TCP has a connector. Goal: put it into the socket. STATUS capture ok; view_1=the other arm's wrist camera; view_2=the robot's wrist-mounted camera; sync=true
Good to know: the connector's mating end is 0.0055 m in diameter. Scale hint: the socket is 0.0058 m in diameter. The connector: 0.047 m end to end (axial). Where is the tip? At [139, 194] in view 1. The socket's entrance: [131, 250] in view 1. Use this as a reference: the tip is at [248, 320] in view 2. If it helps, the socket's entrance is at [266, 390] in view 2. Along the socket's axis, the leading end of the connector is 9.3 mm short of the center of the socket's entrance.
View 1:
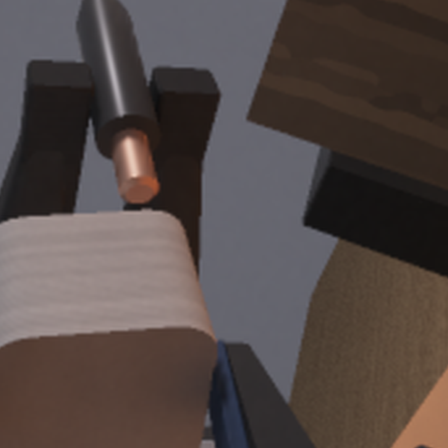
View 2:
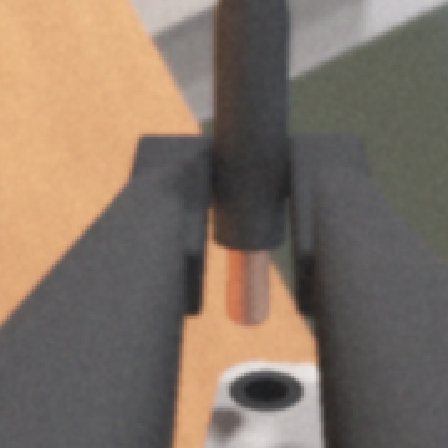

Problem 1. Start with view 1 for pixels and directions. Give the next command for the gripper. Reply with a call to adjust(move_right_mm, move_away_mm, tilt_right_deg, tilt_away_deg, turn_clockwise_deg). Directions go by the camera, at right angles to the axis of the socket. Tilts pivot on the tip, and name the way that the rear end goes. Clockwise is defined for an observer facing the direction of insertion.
adjust(-2.7, 0.5, -1, 5, 0)
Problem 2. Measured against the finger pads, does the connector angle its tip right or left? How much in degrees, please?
1° right
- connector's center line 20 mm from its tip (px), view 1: [119, 99]
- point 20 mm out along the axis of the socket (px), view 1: [111, 152]
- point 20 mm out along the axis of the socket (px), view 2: [266, 248]
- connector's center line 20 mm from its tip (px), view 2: [250, 170]
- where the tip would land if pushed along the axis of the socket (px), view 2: [248, 384]
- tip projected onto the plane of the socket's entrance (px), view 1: [151, 242]
